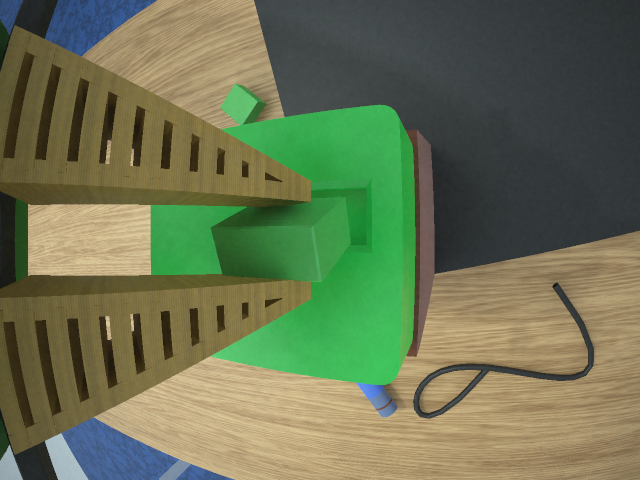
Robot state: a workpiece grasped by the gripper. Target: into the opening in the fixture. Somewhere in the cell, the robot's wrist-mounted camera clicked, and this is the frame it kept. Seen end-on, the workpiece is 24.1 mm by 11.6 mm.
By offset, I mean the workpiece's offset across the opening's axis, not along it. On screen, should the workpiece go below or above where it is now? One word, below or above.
above
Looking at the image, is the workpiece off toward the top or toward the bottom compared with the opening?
It's off toward the bottom of the image.
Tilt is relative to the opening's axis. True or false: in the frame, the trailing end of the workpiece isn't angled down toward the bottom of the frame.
False
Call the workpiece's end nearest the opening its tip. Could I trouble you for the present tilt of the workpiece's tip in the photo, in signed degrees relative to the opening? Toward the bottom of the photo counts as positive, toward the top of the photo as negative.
-20.7°
